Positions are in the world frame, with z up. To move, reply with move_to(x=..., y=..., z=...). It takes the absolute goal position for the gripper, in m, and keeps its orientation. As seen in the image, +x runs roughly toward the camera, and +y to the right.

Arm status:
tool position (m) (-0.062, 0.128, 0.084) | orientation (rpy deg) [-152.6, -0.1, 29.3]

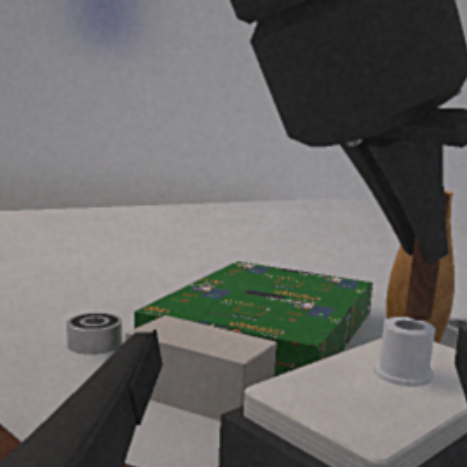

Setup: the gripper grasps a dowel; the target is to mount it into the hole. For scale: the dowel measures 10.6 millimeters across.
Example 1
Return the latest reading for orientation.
[-152.6, -0.1, 29.3]
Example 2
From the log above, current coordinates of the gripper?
(-0.062, 0.128, 0.084)
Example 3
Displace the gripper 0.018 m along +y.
move_to(x=-0.062, y=0.146, z=0.084)
